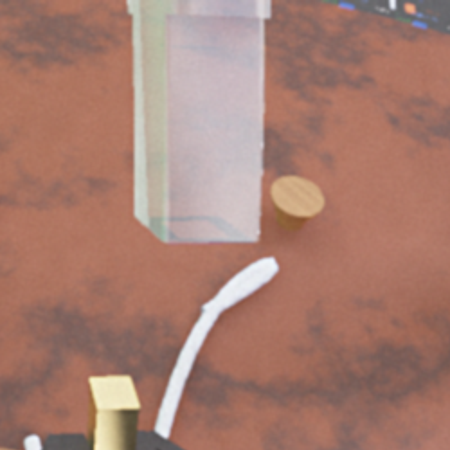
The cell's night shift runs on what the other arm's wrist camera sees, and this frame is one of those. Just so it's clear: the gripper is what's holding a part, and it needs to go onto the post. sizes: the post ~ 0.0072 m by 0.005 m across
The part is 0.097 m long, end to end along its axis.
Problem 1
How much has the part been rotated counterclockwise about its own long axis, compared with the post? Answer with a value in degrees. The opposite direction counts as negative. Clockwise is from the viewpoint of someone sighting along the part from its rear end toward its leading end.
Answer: +3

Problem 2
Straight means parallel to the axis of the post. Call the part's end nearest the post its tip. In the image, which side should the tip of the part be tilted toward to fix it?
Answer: Left

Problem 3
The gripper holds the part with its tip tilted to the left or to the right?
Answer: The tip is tilted to the right.

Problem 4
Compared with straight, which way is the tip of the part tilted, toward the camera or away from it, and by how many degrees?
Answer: Toward the camera, 7°

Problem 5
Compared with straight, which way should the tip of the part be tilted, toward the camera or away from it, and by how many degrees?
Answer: Away from the camera, 7°

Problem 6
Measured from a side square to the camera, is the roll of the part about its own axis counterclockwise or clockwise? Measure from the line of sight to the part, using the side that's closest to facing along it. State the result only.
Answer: counterclockwise
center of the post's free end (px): (114, 392)
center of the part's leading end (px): (194, 229)
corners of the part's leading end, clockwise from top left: (133, 217), (221, 215), (260, 243), (163, 245)
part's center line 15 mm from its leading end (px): (196, 92)
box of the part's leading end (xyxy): [133, 215, 260, 245]
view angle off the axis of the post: 59°
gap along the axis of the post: 21.8 mm
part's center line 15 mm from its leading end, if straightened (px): (202, 94)
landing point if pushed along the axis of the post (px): (178, 399)
